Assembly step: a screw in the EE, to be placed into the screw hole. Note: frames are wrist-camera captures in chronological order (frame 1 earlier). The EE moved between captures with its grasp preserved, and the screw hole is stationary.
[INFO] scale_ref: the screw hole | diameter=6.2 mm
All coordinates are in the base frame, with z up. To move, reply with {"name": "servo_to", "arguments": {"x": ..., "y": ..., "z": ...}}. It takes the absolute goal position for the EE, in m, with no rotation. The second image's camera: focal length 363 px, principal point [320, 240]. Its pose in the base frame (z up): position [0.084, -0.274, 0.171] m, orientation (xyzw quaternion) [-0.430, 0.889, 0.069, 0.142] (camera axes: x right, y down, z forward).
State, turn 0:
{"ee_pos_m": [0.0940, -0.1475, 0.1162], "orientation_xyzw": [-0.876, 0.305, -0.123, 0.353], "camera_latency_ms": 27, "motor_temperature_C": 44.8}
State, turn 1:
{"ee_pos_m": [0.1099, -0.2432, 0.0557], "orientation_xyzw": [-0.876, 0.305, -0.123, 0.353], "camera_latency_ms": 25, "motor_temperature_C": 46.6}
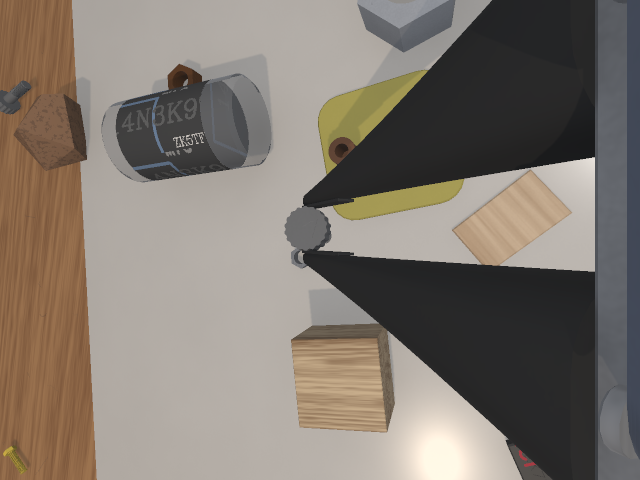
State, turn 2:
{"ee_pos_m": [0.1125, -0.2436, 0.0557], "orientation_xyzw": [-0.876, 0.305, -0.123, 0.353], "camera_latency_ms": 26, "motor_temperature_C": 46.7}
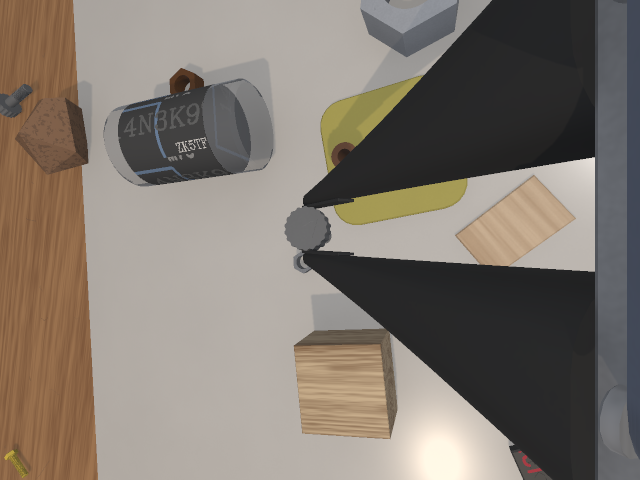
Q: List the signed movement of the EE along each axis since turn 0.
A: [0.0185, -0.0961, -0.0605]
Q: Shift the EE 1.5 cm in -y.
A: {"name": "servo_to", "arguments": {"x": 0.1125, "y": -0.2586, "z": 0.0557}}
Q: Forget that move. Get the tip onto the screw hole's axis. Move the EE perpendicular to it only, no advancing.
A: {"name": "servo_to", "arguments": {"x": 0.1388, "y": -0.2675, "z": 0.0557}}
